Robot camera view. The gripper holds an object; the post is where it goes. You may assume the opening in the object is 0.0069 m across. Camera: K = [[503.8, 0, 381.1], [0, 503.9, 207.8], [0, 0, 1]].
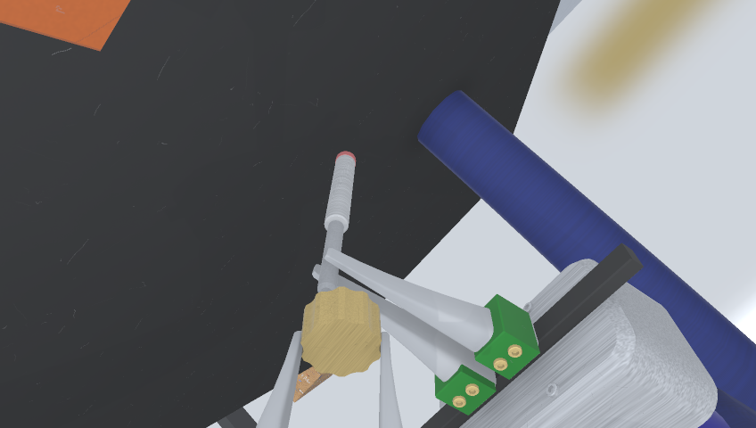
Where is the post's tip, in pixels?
(326, 292)

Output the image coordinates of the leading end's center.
(342, 315)

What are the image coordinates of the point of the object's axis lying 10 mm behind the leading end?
(341, 339)

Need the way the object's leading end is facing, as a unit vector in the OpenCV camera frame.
[-0.05, -0.54, 0.84]

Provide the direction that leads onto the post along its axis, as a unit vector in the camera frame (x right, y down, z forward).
[0.00, -0.50, 0.86]

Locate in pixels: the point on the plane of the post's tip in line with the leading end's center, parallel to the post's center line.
(344, 293)

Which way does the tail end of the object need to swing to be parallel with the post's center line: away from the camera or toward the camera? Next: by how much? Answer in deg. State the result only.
Toward, 2 deg

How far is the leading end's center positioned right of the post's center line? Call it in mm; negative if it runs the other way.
+6

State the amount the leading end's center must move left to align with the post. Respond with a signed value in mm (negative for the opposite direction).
+6
